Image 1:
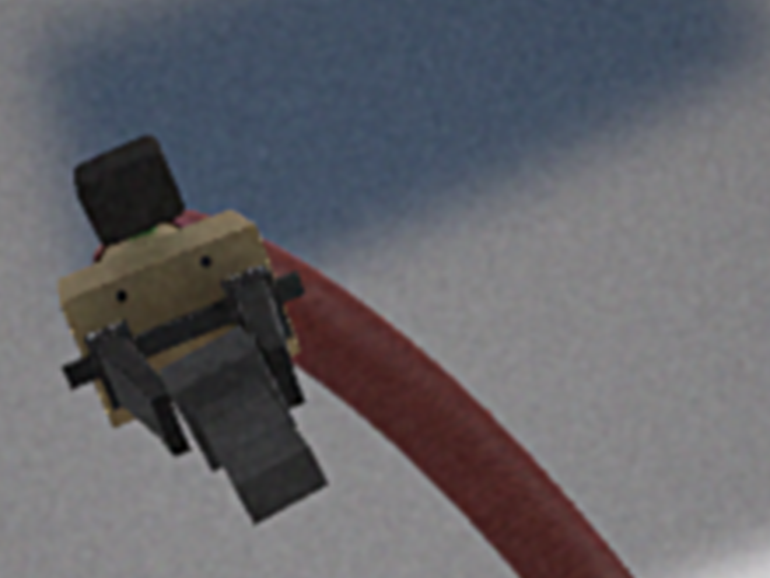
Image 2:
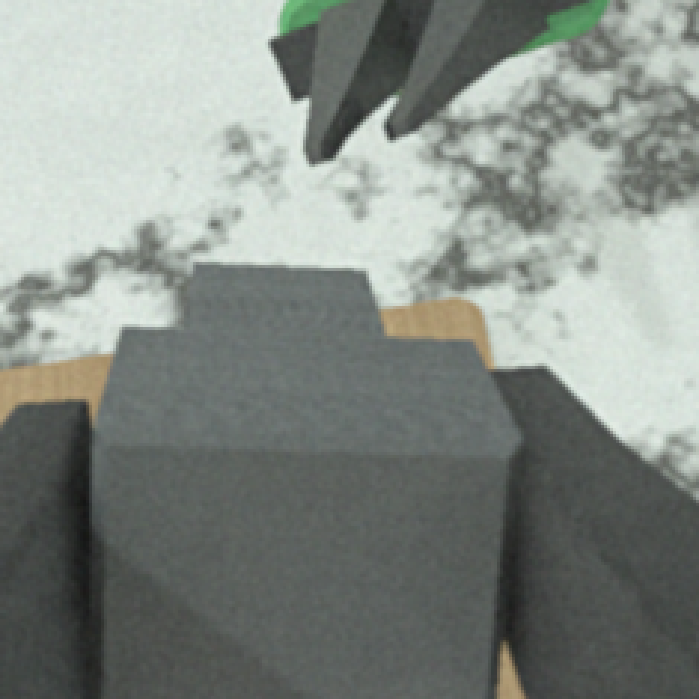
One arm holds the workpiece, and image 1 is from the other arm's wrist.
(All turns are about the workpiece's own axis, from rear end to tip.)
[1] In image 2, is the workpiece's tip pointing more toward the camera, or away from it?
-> away

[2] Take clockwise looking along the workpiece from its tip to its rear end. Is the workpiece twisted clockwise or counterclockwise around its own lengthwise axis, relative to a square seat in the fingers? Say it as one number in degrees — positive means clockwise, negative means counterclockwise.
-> -6.6

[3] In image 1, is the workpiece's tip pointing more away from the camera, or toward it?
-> toward
